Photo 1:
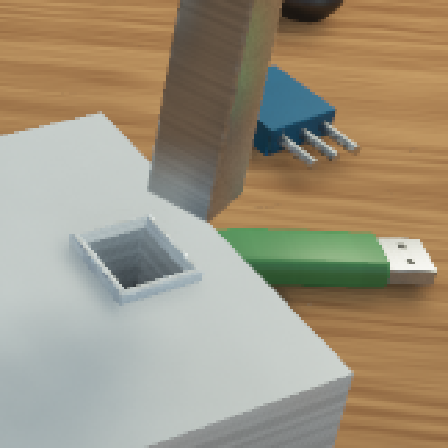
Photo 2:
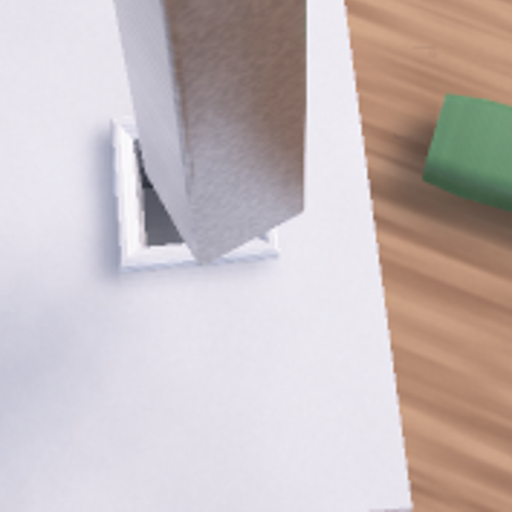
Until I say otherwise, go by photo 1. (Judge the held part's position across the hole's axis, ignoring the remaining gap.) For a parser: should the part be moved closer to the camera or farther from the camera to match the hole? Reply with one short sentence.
It should be moved farther from the camera.
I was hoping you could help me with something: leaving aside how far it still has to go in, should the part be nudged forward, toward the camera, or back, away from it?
back
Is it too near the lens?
Yes
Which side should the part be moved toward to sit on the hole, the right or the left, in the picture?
left
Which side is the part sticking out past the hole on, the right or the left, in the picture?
right
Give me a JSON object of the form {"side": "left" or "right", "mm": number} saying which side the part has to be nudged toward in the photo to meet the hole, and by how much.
{"side": "left", "mm": 10}
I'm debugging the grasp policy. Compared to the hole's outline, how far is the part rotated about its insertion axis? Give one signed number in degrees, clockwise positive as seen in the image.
-24°
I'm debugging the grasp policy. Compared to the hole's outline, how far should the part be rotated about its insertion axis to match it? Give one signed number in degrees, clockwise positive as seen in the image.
24°
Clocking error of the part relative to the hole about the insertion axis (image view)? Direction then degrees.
CCW 24 deg
